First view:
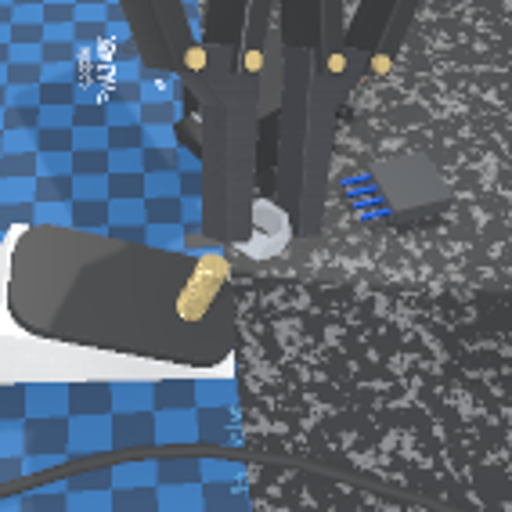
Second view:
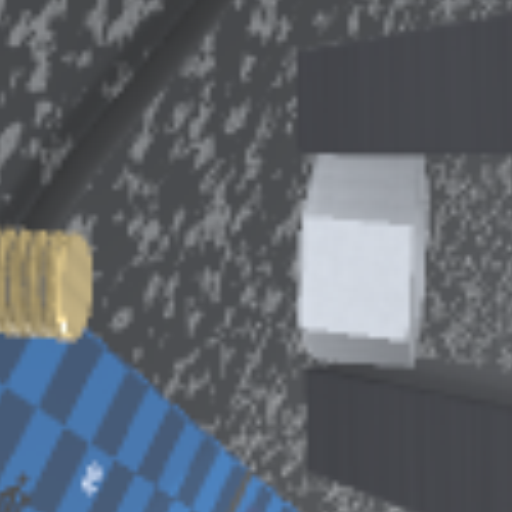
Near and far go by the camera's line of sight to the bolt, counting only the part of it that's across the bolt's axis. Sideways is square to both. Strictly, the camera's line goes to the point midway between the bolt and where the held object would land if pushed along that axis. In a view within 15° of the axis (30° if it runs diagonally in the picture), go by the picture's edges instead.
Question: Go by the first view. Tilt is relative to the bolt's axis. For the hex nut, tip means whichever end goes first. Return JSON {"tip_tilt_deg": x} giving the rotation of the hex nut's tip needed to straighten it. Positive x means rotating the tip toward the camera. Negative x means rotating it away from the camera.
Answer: {"tip_tilt_deg": 3.2}
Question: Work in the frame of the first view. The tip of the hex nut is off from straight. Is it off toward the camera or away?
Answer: away
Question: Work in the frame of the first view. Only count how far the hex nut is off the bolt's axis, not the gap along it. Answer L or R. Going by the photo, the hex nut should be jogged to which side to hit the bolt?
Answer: L
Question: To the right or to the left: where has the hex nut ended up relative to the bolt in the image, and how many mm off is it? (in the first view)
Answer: To the right, 5 mm
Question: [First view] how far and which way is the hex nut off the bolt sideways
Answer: 5 mm right
